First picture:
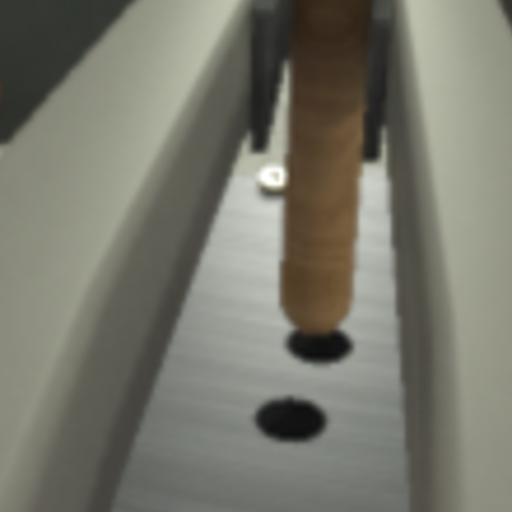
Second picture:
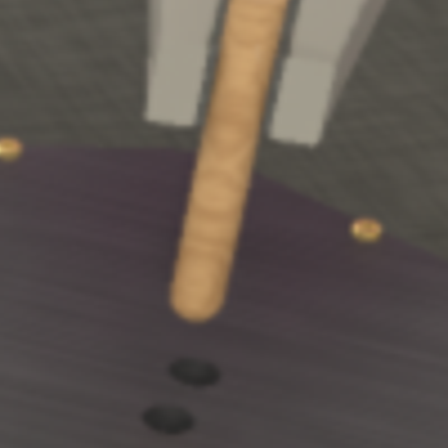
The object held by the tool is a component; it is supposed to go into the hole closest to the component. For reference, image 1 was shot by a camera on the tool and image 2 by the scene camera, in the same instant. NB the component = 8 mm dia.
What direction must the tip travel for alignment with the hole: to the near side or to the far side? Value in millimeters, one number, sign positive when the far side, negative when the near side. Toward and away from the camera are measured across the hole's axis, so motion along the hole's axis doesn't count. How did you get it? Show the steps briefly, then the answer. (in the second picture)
The second picture: tip at (193, 316), hole at (194, 372)
The first picture: tip at (314, 326), hole at (291, 419)
Let g be the gap along the axis, d the offset away from the second picture's camera, and s the offset to the right in the second picture
s ≈ -1.9 mm
In the second picture it looks 8.4 mm out along the axis: 0.85 g + 0.52 d = 8.4
In the first picture it looks 10.3 mm out along the axis: 0.77 g - 0.64 d + 0.03 s = 10.3
Solving: g = 11.4 mm, d = -2.5 mm
Answer: +2.5
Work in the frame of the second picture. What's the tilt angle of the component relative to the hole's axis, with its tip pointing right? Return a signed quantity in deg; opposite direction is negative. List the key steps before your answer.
Tip at (193, 316)
50 mm back along its center line: (254, 21)
If it were straight, that would be at (254, 21)
The difference has a component of 0.0 px right
At about 7.02 px/mm, that's 0.0 / 7.02 = 0.0 mm
Its rear end leans asin(0.0 / 50) = 0° that way
Answer: 0
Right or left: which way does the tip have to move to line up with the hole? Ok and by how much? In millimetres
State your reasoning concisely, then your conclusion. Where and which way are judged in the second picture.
Tip at (193, 316), hole at (194, 372)
Gap along the axis ≈ 11.4 mm
Pushed straight in, it lands at (180, 378)
Its miss has a component of 12.6 px left
Scale that way ≈ 6.48 px/mm
Offset = 12.6 / 6.48 = 1.9 mm
Answer: 1.9 mm right
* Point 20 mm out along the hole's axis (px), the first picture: (298, 273)
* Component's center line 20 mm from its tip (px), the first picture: (323, 168)
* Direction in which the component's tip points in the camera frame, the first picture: [-0.08, 0.92, 0.38]
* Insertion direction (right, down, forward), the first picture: [-0.08, 0.92, 0.38]
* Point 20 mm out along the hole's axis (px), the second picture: (217, 262)
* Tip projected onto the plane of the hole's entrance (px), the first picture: (309, 407)
